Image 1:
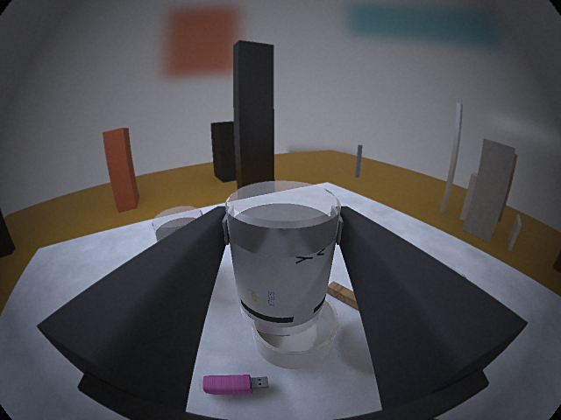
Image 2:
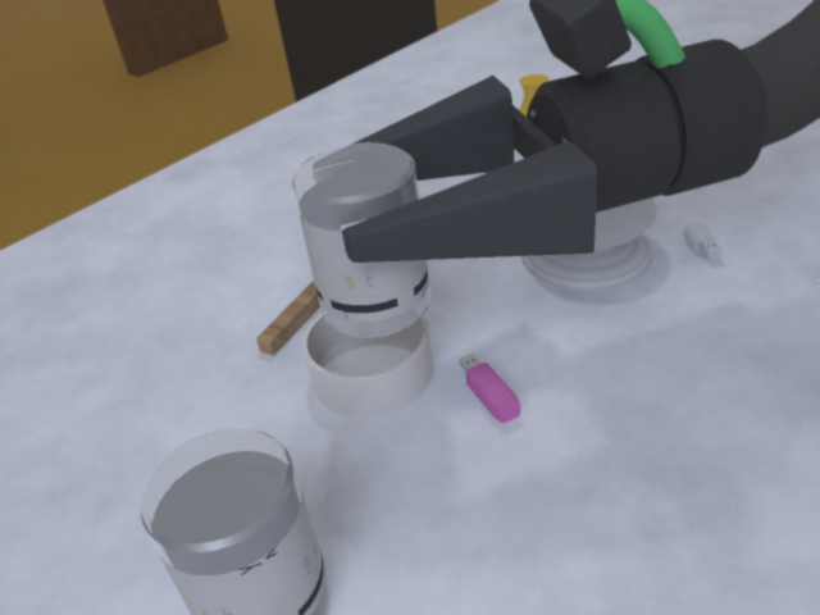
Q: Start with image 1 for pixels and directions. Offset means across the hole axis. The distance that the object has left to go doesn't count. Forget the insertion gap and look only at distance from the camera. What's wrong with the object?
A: Too close to the camera.
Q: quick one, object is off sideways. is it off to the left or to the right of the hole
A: to the left
